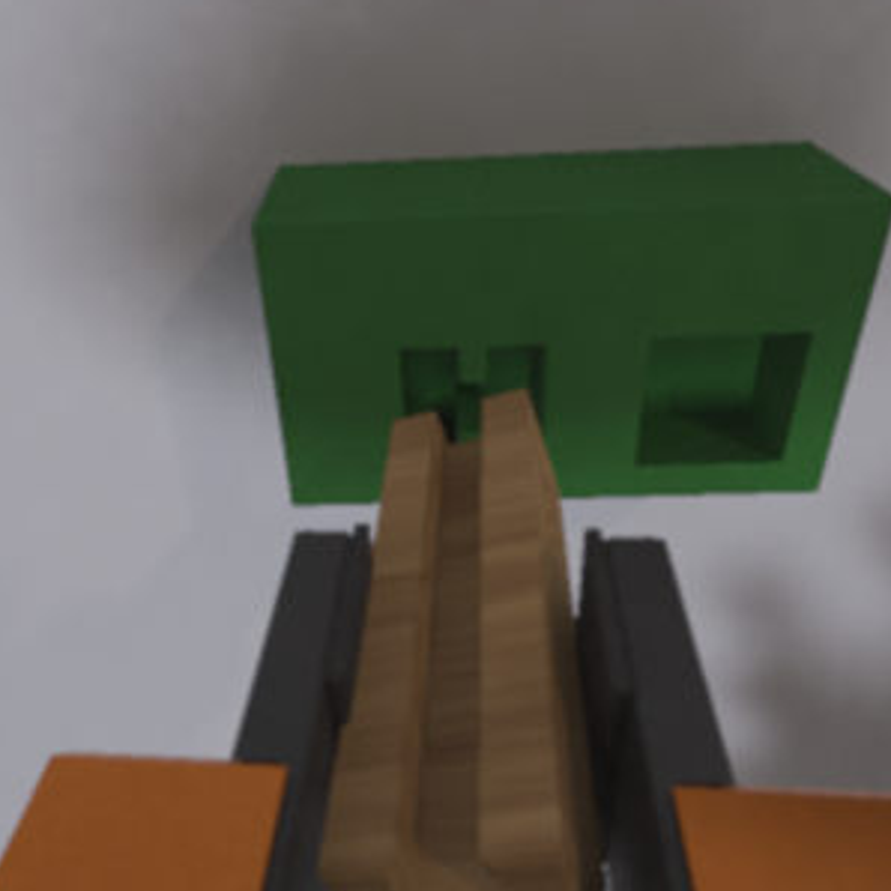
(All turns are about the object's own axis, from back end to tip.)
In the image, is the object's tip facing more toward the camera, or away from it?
Away
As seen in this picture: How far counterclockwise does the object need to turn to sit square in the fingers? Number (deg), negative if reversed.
-17
